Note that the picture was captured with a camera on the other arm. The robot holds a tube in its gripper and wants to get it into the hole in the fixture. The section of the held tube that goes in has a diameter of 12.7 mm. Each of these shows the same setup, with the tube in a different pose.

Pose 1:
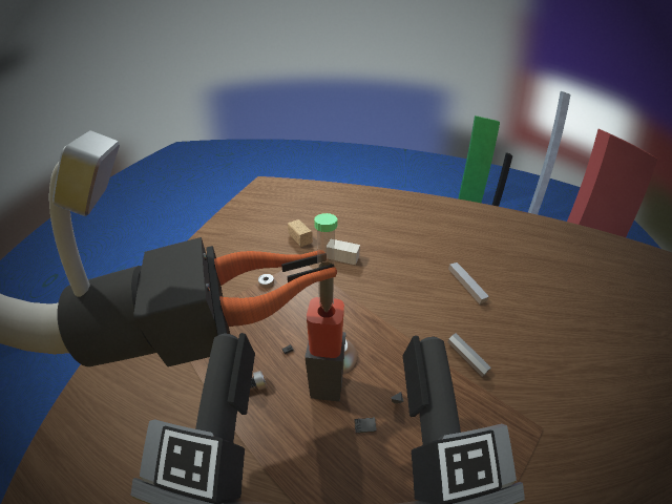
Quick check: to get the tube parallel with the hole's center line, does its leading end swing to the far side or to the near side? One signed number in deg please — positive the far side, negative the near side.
0

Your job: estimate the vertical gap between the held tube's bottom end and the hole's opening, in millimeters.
0

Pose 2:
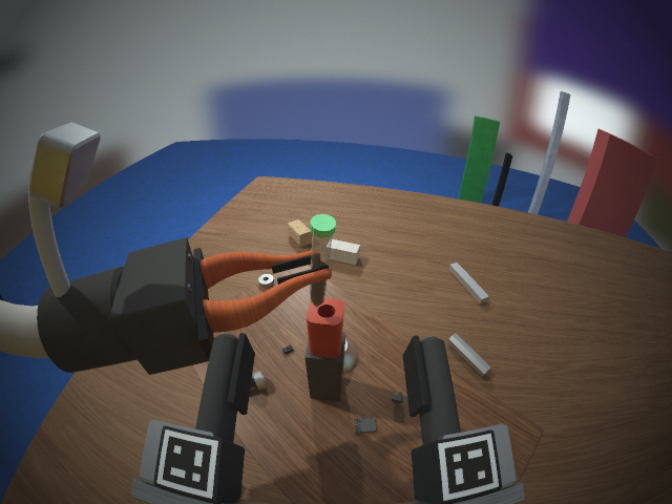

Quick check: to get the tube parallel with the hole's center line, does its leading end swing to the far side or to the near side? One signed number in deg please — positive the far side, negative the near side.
-10

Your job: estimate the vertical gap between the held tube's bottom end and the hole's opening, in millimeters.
11

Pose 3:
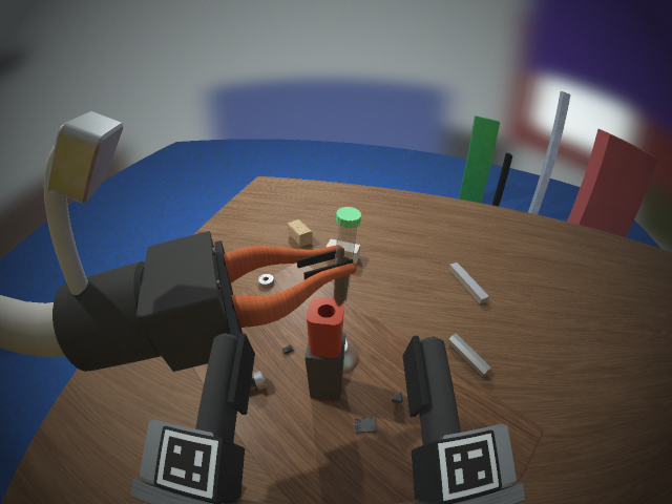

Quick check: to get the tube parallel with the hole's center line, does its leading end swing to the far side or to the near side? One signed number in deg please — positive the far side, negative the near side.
-5

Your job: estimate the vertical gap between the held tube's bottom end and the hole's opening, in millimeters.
11

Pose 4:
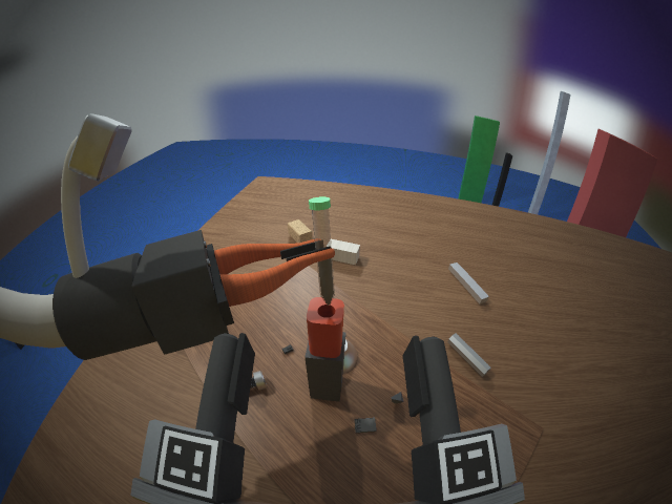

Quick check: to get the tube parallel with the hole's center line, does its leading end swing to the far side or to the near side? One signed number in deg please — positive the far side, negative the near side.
+11

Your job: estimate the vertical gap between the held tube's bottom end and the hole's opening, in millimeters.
8

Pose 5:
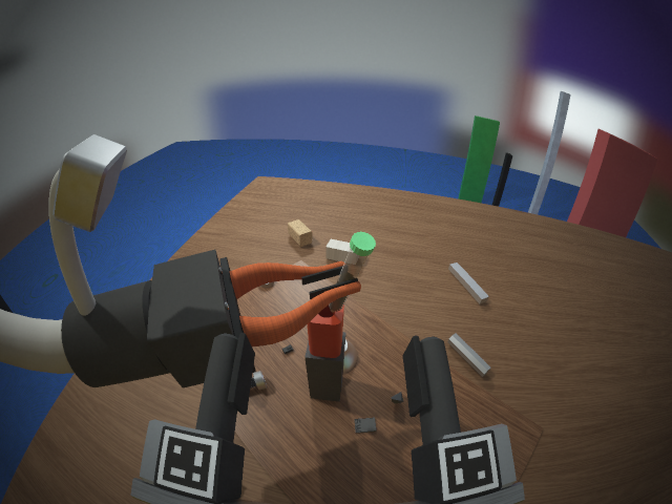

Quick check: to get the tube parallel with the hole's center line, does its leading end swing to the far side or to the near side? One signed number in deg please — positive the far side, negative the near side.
-13

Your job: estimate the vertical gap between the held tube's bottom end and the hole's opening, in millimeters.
2

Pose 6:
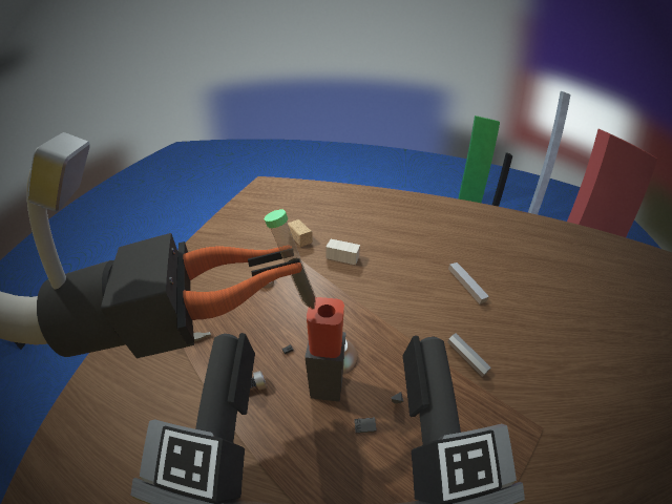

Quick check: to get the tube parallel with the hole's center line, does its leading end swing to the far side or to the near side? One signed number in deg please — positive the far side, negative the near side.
+3

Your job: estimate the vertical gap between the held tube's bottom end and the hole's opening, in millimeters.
6

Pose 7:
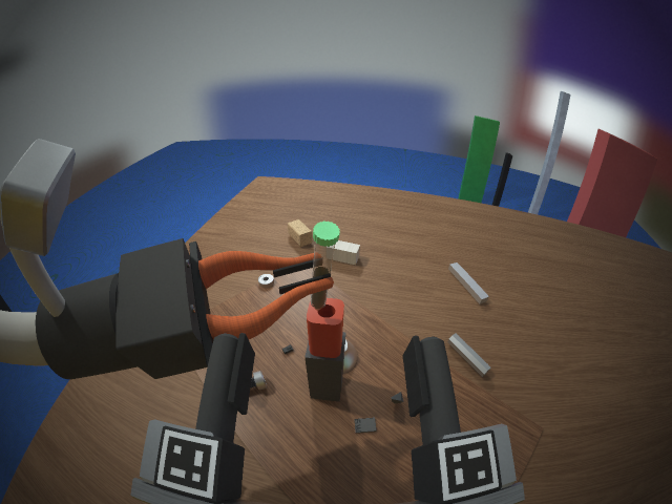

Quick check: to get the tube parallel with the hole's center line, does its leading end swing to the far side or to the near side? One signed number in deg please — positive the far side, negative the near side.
-12

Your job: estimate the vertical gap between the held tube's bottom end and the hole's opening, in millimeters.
10

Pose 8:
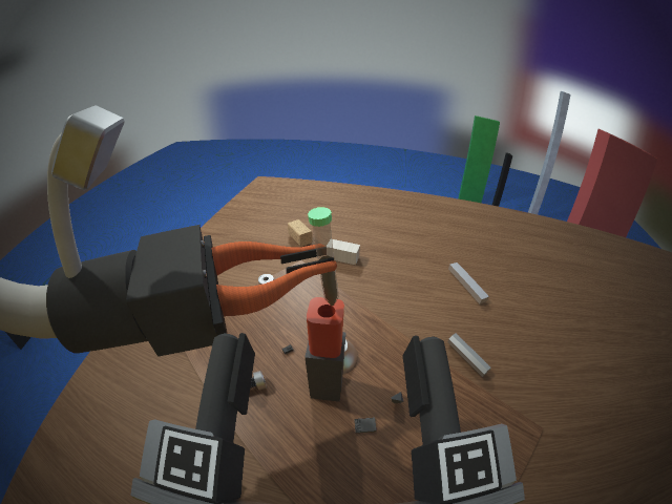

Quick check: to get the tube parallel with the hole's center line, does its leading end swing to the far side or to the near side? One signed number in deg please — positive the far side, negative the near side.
-2

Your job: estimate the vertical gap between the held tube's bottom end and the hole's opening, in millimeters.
6
